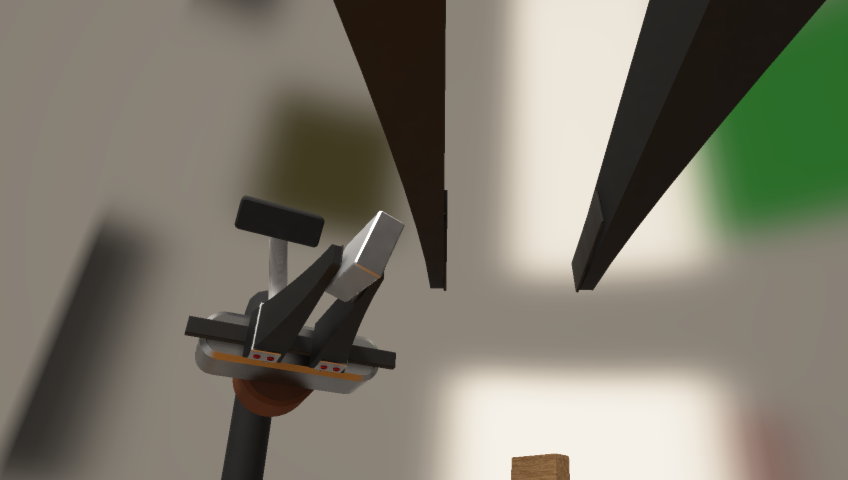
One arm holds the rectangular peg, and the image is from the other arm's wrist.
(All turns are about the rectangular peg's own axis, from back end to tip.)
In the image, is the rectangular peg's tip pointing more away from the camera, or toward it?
Toward

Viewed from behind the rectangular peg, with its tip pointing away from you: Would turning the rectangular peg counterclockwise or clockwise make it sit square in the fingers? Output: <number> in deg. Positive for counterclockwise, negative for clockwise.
-16

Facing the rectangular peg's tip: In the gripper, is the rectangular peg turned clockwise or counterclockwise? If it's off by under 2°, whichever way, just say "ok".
Clockwise

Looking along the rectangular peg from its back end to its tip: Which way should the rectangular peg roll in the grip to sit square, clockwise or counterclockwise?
Clockwise
